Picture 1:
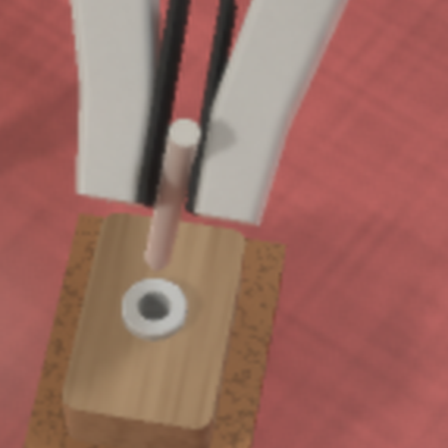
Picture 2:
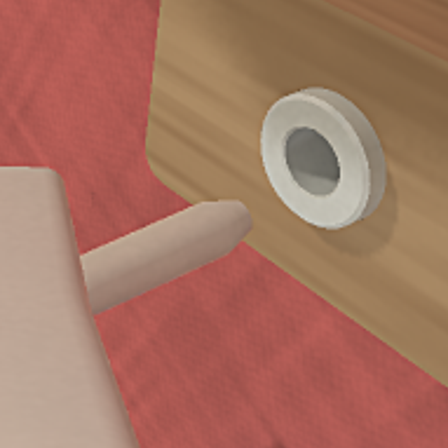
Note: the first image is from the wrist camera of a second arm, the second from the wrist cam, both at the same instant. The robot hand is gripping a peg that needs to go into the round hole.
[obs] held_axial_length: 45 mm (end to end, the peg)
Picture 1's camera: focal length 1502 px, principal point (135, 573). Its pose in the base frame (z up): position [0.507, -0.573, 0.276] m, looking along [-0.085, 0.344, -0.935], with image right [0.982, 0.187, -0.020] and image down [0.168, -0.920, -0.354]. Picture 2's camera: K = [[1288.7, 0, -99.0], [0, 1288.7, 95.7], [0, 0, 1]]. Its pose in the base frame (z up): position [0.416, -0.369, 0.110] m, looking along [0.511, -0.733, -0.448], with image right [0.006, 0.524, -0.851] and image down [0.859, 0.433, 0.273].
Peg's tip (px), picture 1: (156, 263)
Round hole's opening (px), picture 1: (154, 305)
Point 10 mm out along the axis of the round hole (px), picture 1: (153, 276)
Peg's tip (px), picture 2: (241, 216)
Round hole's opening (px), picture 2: (309, 163)
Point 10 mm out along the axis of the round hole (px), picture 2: (224, 198)
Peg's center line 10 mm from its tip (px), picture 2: (139, 262)
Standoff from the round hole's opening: 10.5 mm
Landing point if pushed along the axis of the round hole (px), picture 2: (331, 177)
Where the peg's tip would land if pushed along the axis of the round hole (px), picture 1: (157, 294)

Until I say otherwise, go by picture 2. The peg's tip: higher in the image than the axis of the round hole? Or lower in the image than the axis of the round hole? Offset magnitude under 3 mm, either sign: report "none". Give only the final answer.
none

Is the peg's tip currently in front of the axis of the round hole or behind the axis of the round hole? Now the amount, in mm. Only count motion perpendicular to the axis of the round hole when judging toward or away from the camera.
In front, 1.6 mm

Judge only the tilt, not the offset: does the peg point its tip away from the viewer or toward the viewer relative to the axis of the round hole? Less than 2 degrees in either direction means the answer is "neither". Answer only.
Toward

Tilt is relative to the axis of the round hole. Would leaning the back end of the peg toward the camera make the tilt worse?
No

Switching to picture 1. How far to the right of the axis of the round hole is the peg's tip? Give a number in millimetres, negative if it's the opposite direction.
0.6

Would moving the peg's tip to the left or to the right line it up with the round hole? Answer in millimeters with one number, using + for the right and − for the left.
-0.6

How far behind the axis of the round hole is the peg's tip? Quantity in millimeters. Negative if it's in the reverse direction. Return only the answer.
2.4
